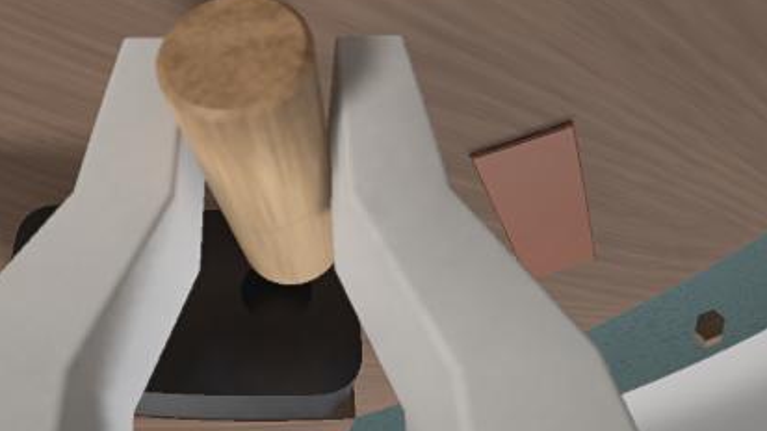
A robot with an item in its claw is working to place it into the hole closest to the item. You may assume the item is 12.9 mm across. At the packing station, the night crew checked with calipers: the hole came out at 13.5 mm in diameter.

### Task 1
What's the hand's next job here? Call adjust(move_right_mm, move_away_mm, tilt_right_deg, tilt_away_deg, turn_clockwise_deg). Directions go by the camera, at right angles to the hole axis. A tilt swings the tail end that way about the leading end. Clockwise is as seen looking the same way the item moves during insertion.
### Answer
adjust(-2.6, 7.7, 7, 4, 0)
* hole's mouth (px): [276, 290]
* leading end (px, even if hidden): [292, 239]
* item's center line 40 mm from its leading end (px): [233, 52]
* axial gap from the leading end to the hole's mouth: 0.038 m
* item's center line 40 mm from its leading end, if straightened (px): [295, 20]
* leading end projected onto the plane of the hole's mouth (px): [291, 327]
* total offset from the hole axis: 0.008 m
